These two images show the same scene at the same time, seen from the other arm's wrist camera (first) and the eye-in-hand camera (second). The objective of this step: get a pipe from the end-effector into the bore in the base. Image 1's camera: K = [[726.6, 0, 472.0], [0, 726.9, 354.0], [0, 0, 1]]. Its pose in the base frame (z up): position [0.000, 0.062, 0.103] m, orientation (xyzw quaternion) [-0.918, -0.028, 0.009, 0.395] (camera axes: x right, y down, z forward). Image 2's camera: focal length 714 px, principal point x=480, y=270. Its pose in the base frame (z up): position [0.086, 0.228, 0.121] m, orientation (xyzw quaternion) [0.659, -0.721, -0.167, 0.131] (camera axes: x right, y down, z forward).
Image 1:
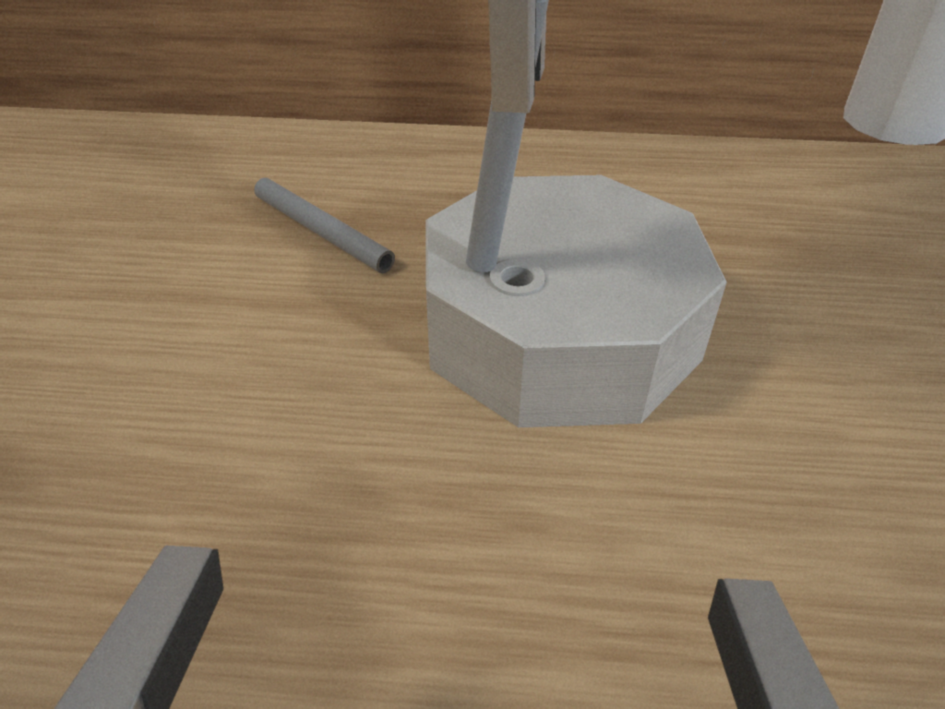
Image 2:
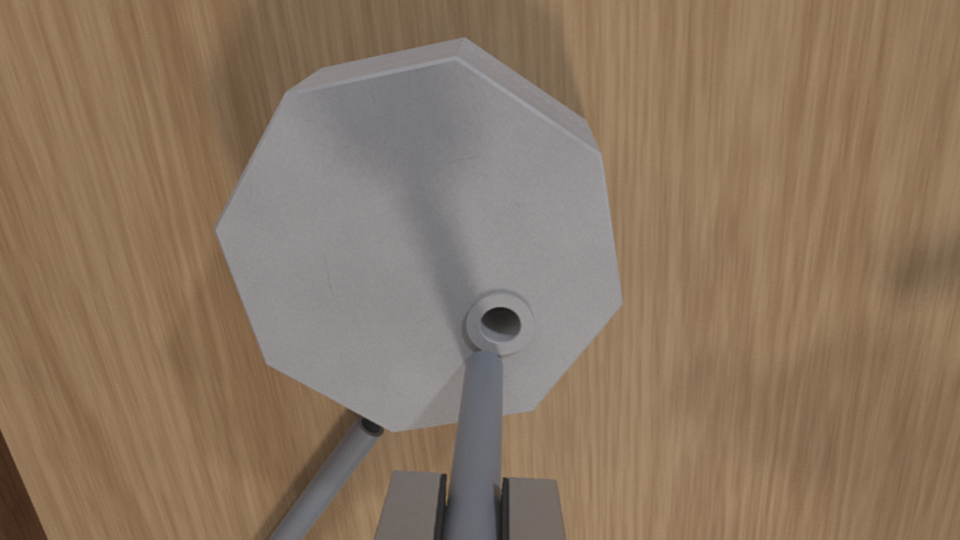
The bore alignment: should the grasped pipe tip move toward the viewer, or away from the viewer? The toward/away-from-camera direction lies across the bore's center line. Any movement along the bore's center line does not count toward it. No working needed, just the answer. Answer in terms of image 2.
toward
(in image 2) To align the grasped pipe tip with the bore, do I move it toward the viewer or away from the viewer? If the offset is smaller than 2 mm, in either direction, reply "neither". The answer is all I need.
toward
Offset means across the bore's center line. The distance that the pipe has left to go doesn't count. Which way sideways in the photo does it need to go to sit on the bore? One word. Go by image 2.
right
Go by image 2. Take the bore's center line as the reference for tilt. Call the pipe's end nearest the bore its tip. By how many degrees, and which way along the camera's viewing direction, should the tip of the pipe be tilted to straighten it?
7° toward the camera
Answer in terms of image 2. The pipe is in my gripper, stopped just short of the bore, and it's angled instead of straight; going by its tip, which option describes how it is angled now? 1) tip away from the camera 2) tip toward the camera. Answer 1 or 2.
1
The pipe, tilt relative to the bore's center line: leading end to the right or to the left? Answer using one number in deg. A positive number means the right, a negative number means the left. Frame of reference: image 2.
1
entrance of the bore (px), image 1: x=517, y=275
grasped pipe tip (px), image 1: x=480, y=262
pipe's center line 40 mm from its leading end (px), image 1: x=502, y=141
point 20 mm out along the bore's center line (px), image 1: x=520, y=218
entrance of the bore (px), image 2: x=500, y=325
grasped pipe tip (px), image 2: x=484, y=367
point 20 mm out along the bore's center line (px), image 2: x=499, y=370
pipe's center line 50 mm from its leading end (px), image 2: x=475, y=486
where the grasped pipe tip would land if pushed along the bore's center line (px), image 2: x=484, y=366
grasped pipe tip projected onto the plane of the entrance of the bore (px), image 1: x=480, y=264
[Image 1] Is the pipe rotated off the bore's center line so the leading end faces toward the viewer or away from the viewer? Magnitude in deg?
0 degrees
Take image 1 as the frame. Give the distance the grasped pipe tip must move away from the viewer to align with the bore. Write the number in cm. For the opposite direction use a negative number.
-0.5
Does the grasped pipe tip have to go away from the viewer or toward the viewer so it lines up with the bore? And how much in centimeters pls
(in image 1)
toward, 0.5 cm
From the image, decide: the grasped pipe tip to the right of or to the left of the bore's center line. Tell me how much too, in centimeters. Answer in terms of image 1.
left, 1.1 cm
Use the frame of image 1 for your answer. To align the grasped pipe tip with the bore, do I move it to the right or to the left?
right
